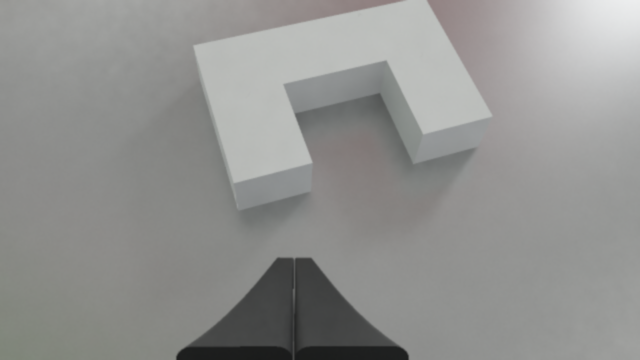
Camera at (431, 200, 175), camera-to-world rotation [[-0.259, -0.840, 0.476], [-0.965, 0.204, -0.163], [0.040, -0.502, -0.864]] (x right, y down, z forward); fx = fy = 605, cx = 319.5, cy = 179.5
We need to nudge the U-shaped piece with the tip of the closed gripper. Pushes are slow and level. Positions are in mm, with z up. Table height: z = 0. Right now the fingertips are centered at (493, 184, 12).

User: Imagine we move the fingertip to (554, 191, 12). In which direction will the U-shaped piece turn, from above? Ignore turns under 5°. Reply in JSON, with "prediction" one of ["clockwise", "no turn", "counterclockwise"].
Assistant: {"prediction": "clockwise"}

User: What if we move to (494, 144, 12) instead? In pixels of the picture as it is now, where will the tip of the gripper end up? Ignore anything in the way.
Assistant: (422, 237)
